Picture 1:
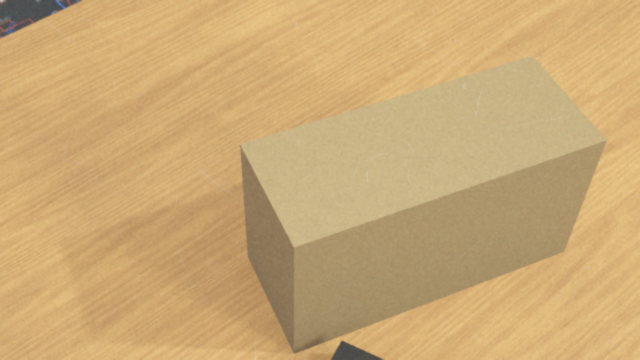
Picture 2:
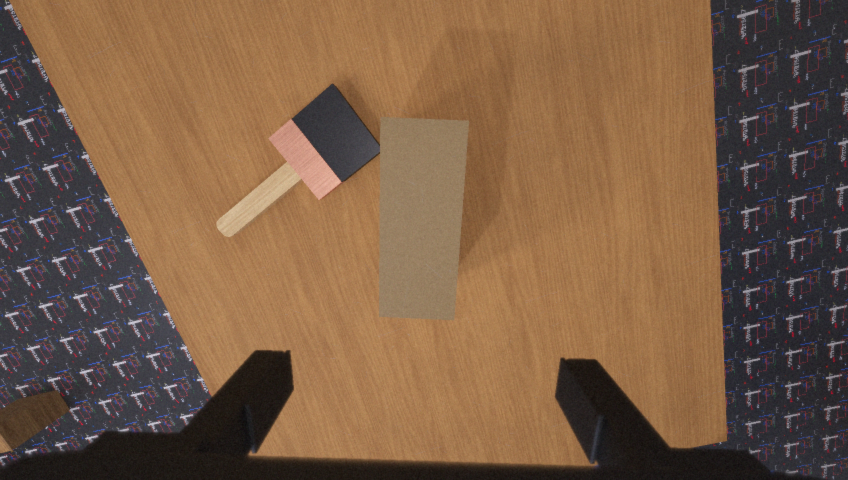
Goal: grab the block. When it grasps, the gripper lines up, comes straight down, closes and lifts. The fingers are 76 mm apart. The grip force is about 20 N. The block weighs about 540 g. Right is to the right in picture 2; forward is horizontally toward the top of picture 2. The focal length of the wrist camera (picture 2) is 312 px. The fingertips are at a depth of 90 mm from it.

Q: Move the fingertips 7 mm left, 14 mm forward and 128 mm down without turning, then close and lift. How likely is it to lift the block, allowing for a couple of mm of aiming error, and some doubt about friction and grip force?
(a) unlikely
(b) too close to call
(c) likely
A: a

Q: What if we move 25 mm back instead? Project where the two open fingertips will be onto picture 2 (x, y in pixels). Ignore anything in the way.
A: (301, 439) and (548, 446)

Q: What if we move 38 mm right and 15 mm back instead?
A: (422, 413) and (679, 421)

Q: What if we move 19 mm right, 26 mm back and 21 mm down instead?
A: (374, 392) and (579, 398)

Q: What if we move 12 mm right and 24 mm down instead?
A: (352, 327) and (564, 332)

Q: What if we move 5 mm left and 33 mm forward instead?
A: (259, 261) and (549, 268)

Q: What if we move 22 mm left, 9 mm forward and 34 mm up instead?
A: (81, 450) and (513, 464)
